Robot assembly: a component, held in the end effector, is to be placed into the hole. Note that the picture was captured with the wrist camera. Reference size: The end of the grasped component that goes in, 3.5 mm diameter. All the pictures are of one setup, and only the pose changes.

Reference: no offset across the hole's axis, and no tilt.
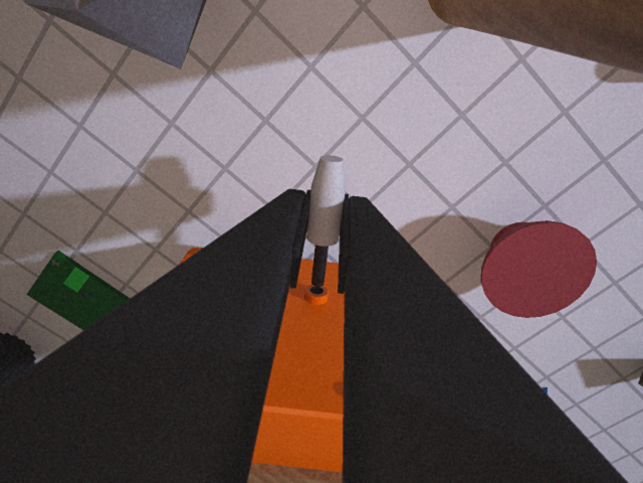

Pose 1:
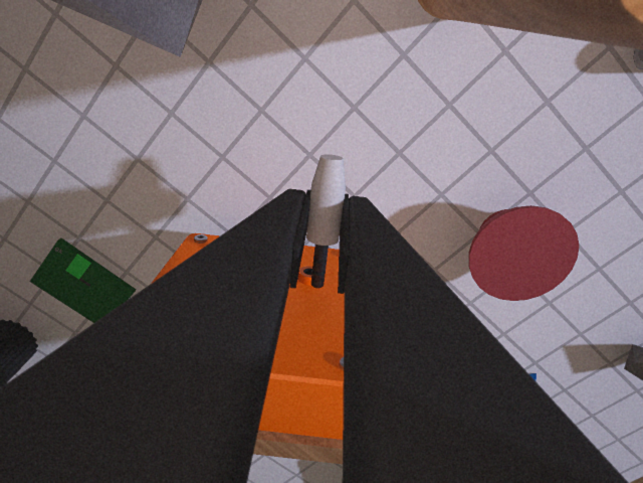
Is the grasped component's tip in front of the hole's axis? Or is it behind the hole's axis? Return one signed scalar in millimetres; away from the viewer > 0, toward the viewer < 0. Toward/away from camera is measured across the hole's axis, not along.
-7.4
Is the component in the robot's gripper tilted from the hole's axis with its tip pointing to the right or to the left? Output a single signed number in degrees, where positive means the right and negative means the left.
0

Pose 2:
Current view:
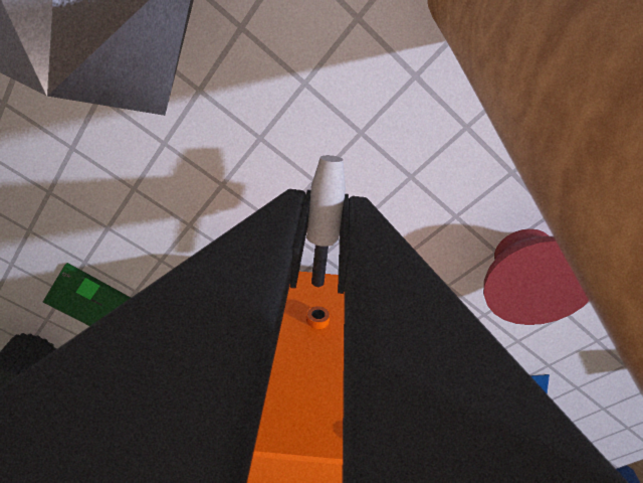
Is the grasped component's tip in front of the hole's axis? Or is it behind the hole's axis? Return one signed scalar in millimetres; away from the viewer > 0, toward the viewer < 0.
2.6
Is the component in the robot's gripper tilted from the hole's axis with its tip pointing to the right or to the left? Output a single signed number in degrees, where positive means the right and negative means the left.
-2

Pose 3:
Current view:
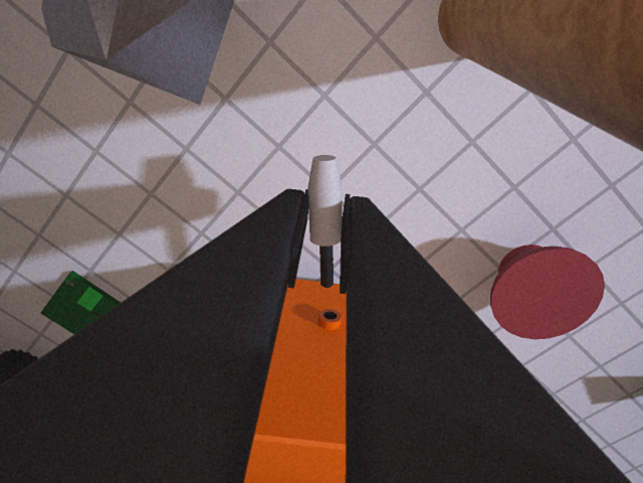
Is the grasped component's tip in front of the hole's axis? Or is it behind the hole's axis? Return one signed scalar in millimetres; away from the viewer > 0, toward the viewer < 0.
0.9
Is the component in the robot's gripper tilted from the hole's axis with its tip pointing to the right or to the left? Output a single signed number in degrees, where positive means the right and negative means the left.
7

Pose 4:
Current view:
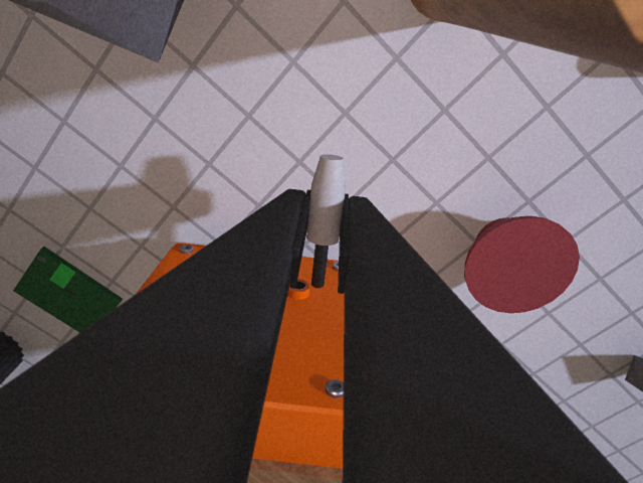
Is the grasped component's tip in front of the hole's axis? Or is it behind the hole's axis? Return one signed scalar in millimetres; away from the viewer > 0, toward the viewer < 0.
-1.5
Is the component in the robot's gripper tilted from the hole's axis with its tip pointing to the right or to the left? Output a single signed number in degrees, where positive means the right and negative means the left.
0

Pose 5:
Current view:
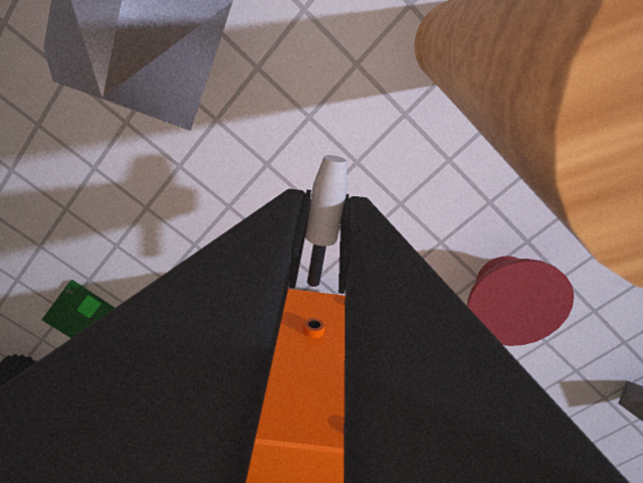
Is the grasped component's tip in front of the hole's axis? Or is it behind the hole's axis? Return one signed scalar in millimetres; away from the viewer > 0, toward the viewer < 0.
-3.8
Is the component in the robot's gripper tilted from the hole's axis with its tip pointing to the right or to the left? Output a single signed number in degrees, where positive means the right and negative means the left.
-3

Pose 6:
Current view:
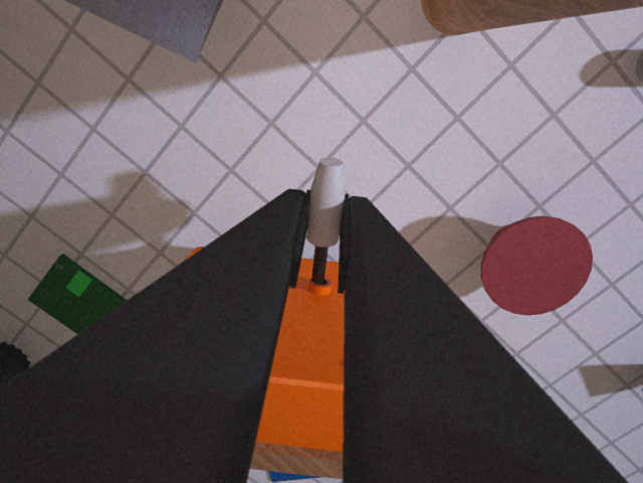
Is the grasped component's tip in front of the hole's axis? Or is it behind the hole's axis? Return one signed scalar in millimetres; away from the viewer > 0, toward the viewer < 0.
-0.6

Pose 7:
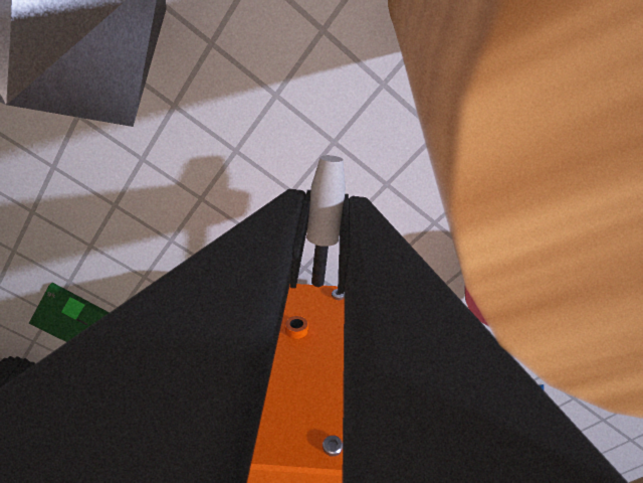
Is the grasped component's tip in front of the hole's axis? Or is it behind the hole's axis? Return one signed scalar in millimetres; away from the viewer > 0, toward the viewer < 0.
4.3
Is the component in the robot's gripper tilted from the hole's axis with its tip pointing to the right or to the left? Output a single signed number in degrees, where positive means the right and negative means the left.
-4
